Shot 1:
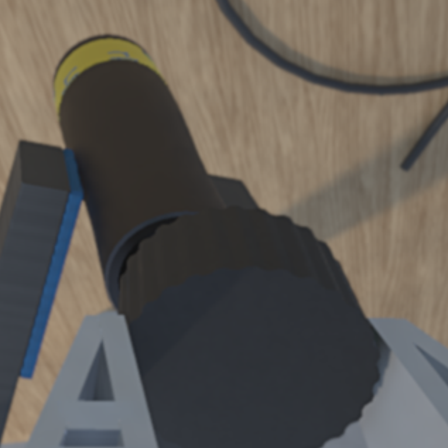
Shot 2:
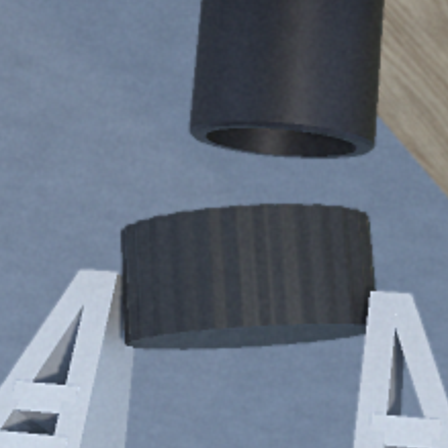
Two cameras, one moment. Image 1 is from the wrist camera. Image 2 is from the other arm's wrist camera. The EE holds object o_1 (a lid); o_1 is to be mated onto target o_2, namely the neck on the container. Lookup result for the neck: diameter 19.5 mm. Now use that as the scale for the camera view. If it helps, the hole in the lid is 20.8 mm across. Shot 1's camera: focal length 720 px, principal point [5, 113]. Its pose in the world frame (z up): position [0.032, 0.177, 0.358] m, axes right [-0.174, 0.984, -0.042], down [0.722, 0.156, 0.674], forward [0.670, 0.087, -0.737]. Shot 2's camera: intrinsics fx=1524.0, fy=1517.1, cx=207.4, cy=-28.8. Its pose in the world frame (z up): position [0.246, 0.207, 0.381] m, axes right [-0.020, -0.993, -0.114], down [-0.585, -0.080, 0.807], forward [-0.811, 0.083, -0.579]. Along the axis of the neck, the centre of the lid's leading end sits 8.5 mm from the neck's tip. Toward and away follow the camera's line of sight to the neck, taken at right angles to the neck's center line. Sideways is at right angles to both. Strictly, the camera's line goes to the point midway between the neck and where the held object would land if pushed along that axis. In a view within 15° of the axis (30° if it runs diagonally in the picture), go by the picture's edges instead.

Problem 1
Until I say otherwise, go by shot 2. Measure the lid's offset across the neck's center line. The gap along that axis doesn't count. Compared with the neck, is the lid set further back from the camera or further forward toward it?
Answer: Further back

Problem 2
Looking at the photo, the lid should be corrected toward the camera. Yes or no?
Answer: Yes

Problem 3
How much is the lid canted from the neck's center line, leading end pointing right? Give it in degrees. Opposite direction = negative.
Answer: -8

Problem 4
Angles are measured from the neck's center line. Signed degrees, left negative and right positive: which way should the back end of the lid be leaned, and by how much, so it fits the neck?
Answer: -8°

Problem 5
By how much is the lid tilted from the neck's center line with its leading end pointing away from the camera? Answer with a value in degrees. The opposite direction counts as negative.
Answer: 2

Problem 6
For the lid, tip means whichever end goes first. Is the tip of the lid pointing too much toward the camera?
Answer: No

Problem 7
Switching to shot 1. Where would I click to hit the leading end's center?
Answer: [229, 301]

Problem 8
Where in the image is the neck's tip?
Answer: [179, 277]

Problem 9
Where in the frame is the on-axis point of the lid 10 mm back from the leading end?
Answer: [242, 361]

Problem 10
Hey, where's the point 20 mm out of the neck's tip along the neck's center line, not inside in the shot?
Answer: [223, 391]

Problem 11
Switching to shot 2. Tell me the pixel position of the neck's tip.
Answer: [281, 142]

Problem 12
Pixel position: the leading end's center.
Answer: [244, 225]

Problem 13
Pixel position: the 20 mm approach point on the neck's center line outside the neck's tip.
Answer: [266, 338]

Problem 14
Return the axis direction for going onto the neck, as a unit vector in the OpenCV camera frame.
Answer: [0.09, -0.96, 0.27]

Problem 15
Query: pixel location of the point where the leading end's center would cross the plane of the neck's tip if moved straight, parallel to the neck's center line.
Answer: [251, 145]

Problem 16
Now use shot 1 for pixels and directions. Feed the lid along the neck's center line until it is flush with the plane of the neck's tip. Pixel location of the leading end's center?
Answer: [210, 260]
